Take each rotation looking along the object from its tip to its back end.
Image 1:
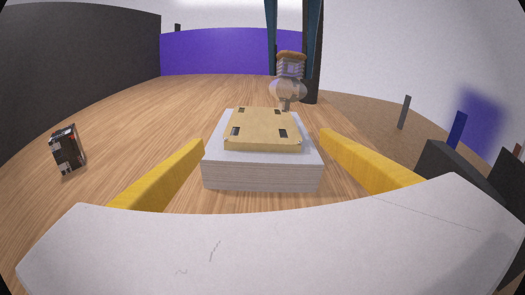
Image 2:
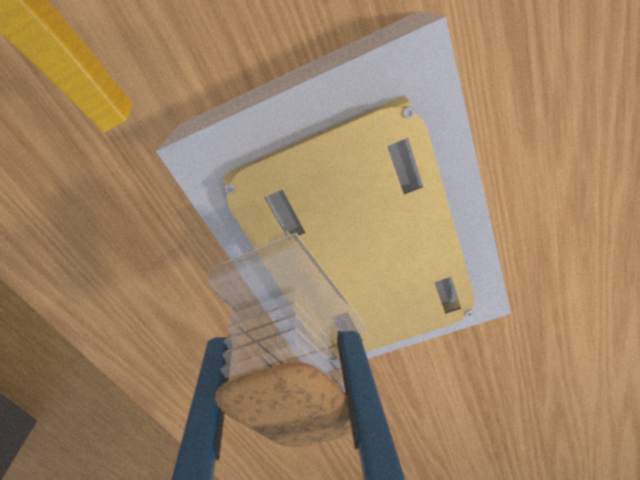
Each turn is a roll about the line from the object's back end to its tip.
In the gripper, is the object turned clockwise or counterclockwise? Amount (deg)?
29 degrees clockwise
